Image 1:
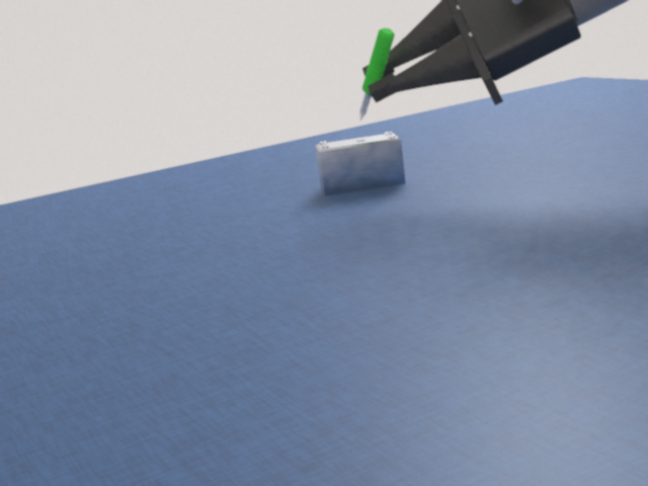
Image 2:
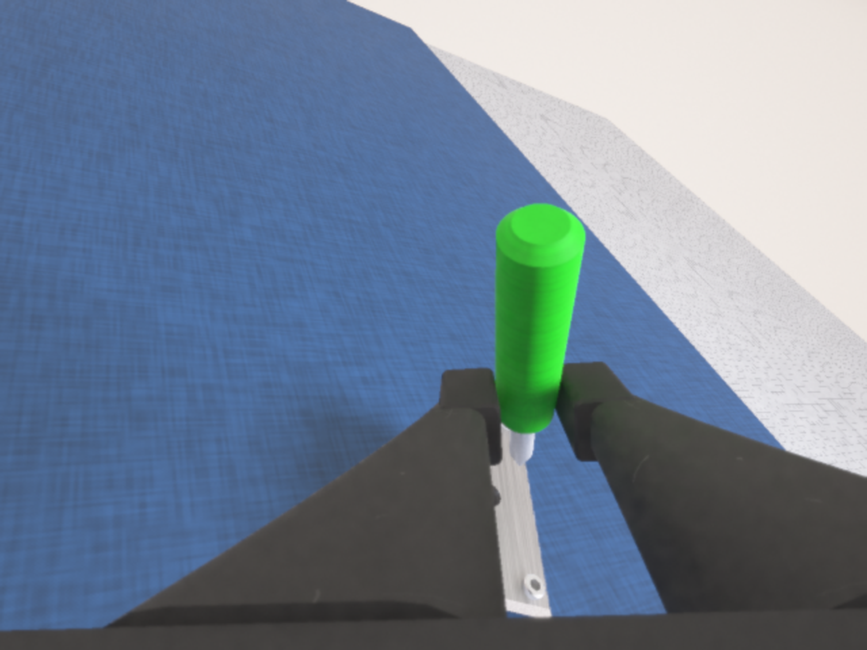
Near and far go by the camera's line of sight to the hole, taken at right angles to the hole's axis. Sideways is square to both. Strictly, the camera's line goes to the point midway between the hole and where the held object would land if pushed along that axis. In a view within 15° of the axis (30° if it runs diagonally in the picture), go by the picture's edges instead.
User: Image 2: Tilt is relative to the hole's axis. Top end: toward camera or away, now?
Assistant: toward
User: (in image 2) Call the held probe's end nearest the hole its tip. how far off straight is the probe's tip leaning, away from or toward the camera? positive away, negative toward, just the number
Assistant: +31°
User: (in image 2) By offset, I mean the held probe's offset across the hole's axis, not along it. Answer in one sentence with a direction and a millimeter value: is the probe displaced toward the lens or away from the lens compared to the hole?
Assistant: It is displaced 1 mm toward the lens.
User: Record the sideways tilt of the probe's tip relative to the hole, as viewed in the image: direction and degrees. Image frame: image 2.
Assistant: Right, 14°
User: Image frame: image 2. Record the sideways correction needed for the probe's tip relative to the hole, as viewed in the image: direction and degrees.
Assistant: Left, 14°
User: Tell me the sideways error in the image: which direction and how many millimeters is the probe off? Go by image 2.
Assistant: Right, 1 mm
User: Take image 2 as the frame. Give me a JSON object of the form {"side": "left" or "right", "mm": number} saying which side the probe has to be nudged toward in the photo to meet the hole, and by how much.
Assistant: {"side": "left", "mm": 1}
